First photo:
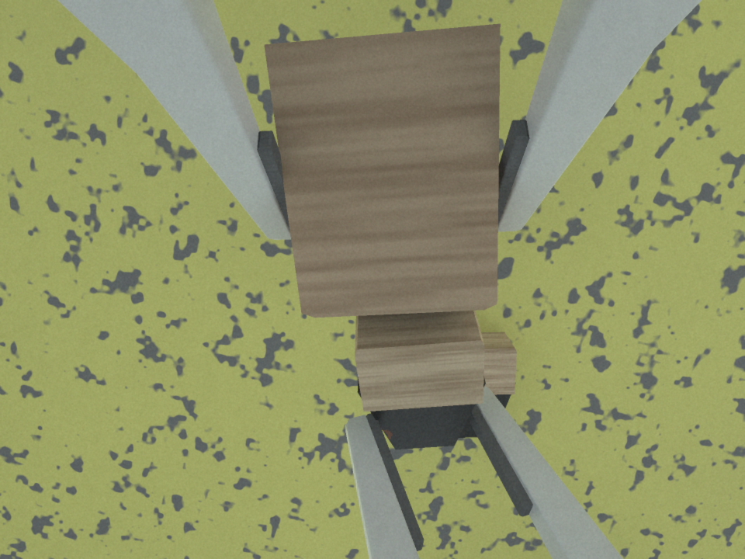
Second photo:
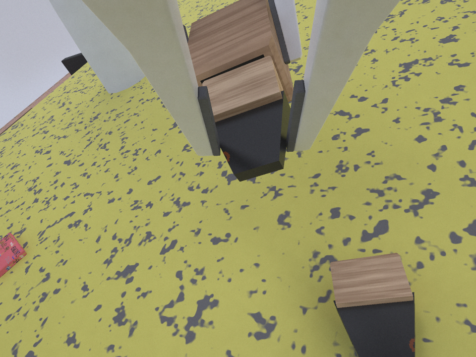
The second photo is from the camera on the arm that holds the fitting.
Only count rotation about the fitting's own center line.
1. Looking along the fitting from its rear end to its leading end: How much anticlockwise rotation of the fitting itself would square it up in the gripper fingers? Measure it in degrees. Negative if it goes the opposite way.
-18
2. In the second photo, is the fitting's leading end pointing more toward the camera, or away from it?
away
